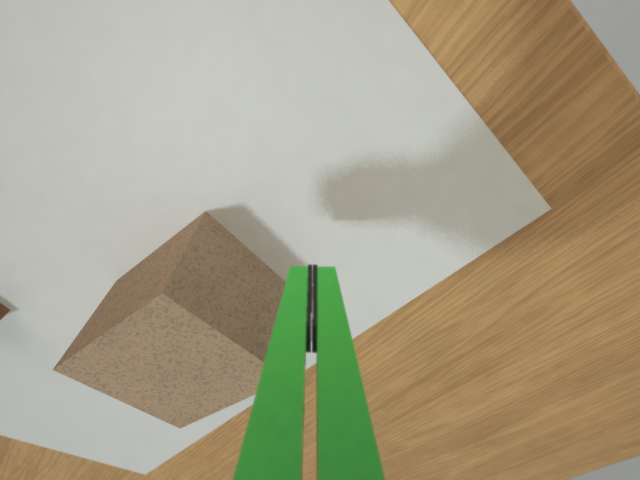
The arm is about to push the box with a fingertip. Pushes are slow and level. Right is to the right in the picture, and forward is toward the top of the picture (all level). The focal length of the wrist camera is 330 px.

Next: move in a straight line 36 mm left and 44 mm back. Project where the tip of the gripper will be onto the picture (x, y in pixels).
(231, 352)

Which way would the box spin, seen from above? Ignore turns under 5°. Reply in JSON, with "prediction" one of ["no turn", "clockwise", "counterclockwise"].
{"prediction": "clockwise"}

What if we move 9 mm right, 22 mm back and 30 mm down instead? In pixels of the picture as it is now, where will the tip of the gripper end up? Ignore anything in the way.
(333, 268)

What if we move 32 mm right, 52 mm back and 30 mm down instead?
(375, 313)
